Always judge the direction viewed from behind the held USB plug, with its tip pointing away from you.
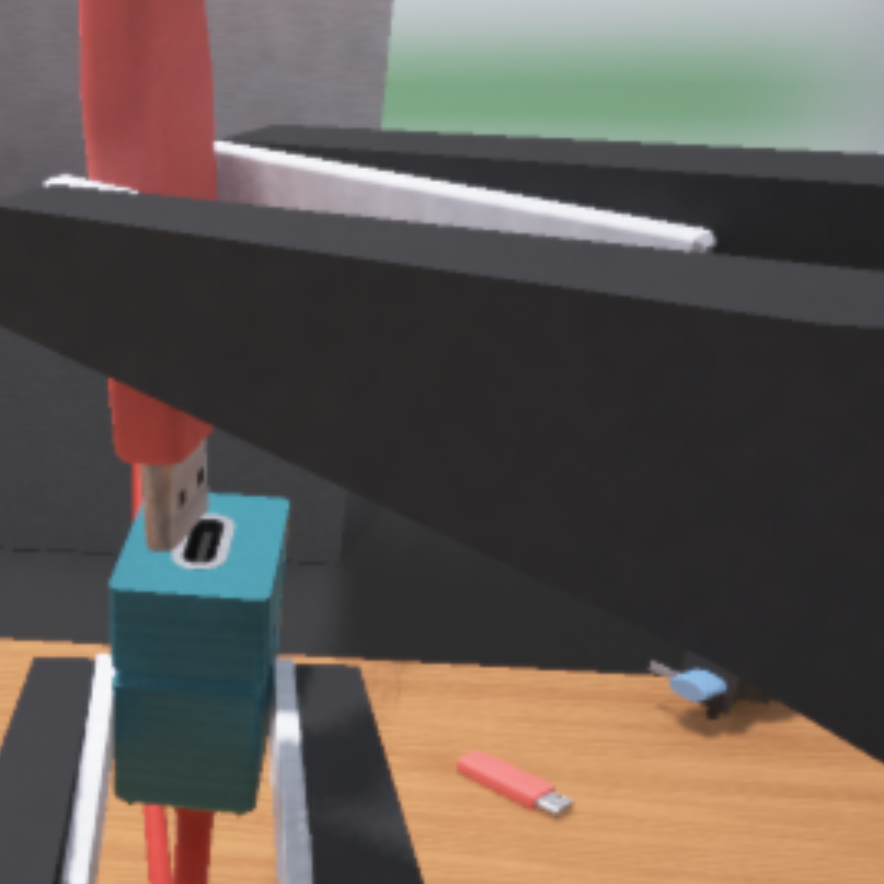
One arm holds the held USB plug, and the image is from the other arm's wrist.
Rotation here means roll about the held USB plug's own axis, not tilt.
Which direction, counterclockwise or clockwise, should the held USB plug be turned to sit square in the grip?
clockwise
